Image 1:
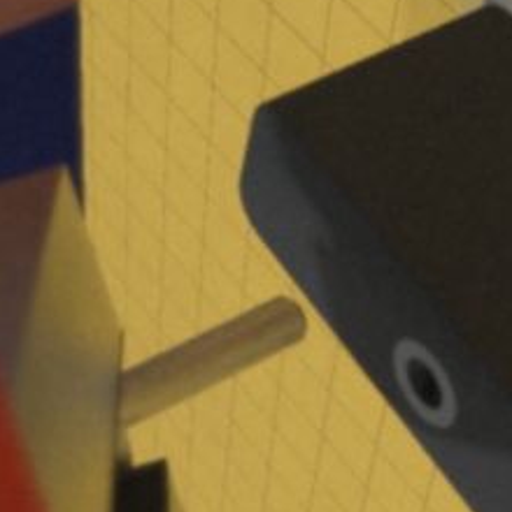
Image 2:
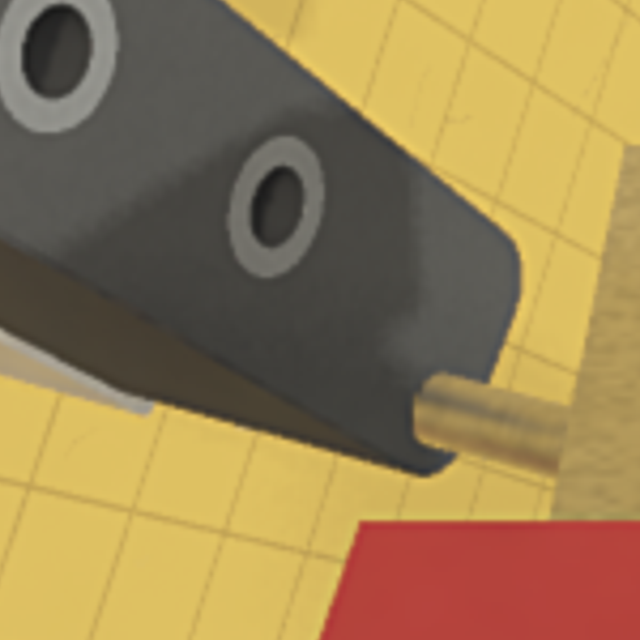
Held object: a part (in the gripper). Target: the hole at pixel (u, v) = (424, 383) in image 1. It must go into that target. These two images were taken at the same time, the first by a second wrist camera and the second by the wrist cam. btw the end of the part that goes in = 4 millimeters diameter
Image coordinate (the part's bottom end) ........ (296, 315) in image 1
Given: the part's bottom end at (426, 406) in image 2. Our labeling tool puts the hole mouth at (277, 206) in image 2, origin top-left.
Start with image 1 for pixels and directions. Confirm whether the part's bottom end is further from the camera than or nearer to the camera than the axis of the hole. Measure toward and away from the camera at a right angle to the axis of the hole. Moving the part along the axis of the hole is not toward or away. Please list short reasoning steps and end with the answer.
Image 1: tip at (296, 315), hole at (424, 383)
Image 2: tip at (426, 406), hole at (277, 206)
Let g be the gap along the axis, d the offset away from image 1's camera, and s the offset downward in image 1
s ≈ -9.4 mm
In image 1 it looks 6.1 mm out along the axis: 0.89 g + 0.46 d + 0.02 s = 6.1
In image 2 it looks 8.9 mm across the axis (down is positive): -0.8 d - 0.6 s = 8.9
Solving: g = 9.2 mm, d = -4.1 mm
Final answer: Nearer
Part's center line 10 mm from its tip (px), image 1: (187, 369)
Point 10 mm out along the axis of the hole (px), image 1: (324, 436)
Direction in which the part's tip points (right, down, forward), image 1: [0.85, -0.41, 0.34]
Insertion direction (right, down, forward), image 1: [0.85, -0.41, 0.34]
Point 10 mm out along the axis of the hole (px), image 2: (424, 240)
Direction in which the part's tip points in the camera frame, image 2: [-0.88, -0.19, 0.43]
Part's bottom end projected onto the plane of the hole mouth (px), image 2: (296, 371)
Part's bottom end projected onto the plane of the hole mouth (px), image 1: (390, 268)
